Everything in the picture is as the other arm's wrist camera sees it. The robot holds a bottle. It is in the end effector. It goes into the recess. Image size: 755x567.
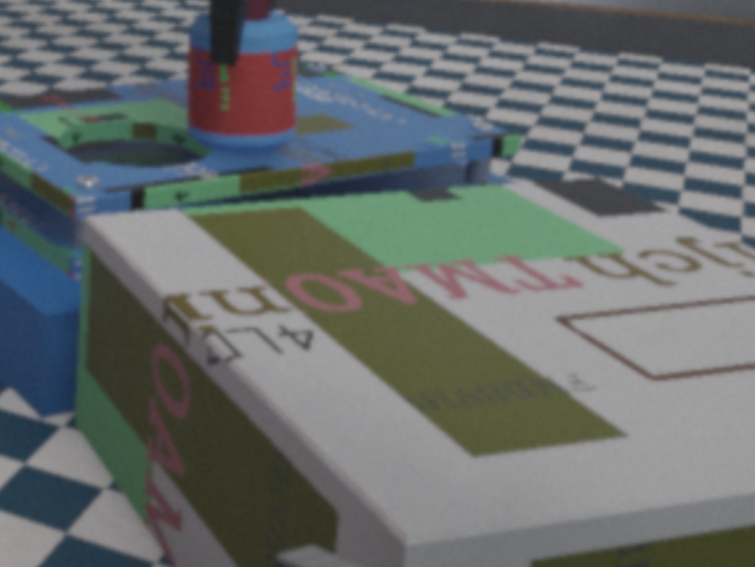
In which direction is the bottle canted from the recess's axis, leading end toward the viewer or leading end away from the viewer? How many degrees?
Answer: 1° toward
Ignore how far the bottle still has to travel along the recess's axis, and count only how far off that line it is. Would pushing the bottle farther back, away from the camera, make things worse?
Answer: Yes
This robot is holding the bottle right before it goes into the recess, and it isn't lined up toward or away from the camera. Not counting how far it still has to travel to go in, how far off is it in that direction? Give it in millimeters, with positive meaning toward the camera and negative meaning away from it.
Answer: -5 mm
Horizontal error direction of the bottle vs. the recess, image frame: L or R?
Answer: R
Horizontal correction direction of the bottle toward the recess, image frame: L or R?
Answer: L
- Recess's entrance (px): (135, 143)
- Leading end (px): (241, 140)
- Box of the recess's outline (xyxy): [59, 121, 212, 167]
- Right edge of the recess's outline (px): (212, 148)
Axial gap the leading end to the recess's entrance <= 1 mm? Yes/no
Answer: Yes
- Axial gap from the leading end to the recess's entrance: 1 mm
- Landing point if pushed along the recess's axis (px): (241, 143)
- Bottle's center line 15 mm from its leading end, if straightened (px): (246, 68)
